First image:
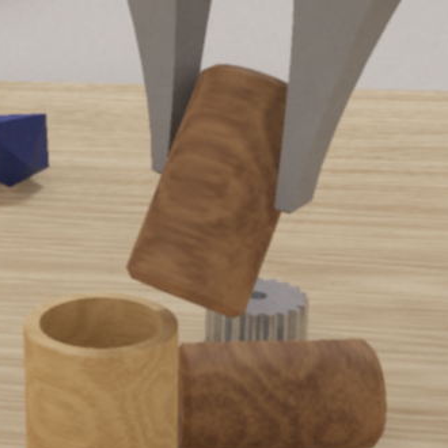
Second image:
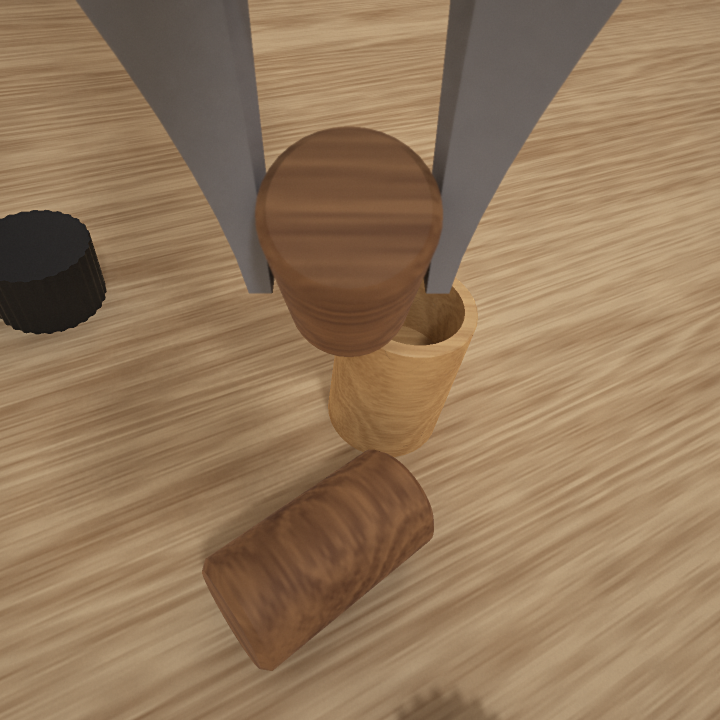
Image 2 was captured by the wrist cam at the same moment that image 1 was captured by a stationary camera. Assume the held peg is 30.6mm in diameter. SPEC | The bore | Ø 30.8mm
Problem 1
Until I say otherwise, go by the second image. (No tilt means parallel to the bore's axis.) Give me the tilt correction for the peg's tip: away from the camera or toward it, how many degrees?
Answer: Toward the camera, 30°
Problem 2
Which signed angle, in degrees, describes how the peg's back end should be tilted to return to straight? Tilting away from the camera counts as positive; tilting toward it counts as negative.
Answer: +30°
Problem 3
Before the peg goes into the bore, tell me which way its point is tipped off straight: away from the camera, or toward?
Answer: Away
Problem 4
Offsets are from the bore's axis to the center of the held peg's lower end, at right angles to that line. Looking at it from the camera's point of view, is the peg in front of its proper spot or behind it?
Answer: front
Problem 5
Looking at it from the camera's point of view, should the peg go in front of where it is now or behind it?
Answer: behind
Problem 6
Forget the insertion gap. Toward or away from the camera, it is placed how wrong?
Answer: Too much toward the camera
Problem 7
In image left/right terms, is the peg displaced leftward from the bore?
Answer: Yes
